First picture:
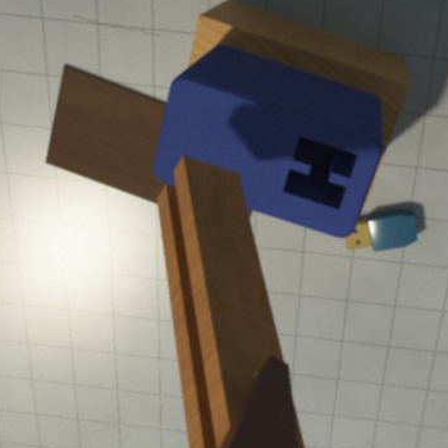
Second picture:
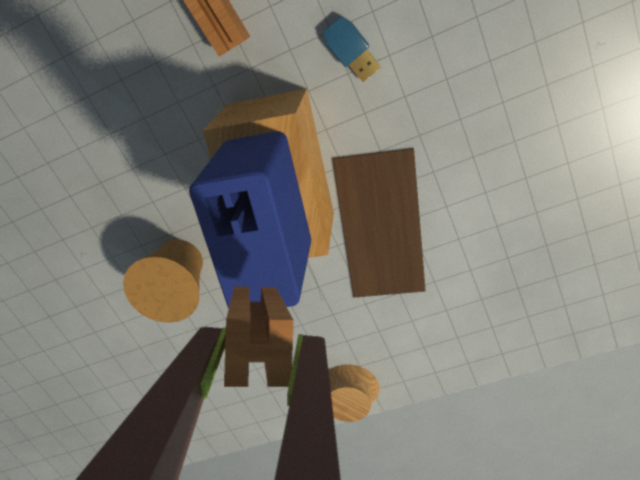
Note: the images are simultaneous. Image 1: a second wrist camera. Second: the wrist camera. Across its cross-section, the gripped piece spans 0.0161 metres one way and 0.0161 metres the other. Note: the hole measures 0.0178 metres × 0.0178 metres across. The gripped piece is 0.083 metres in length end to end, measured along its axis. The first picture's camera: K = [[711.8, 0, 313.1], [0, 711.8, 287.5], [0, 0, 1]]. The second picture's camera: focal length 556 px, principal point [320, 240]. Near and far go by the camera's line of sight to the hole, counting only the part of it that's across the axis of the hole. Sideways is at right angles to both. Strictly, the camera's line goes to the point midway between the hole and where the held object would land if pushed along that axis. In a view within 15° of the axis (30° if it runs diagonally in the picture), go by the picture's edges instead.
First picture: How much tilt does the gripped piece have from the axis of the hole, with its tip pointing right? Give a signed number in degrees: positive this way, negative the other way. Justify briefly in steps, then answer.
Tip at [197, 186]
50 mm back along its center line: [225, 338]
If it were straight, that would be at [142, 269]
The difference has a component of 102.6 px right
At about 4.78 px/mm, that's 102.6 / 4.78 = 21.5 mm
Its rear end leans asin(21.5 / 50) = 25° that way, so its tip points left
So: -25
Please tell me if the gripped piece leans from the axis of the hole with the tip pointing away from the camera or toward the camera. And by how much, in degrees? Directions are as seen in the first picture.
toward, 15 degrees
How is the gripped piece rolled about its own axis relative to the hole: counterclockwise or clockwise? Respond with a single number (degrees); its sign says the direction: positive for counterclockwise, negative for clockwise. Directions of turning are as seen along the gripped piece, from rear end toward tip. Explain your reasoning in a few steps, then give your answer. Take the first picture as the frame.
Across its tip, its midline runs from [169, 177] to [224, 194]
Matched to the hole, that would run from [167, 183] to [227, 189]
So it's rolled about 14° clockwise
So: -14
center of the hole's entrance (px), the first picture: [319, 173]
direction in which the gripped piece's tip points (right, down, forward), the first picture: [-0.22, -0.76, 0.61]
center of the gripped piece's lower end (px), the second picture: [254, 307]
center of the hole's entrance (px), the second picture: [232, 214]
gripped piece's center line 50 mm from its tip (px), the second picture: [256, 329]
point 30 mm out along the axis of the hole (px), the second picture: [213, 249]
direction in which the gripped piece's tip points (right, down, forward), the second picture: [-0.13, -0.01, 0.99]
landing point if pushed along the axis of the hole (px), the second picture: [264, 276]
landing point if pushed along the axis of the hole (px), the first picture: [215, 159]
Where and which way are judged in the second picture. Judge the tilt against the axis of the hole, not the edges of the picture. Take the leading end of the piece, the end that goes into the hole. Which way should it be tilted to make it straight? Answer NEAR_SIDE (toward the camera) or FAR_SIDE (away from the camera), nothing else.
NEAR_SIDE
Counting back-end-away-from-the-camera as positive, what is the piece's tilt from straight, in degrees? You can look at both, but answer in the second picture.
-29 degrees
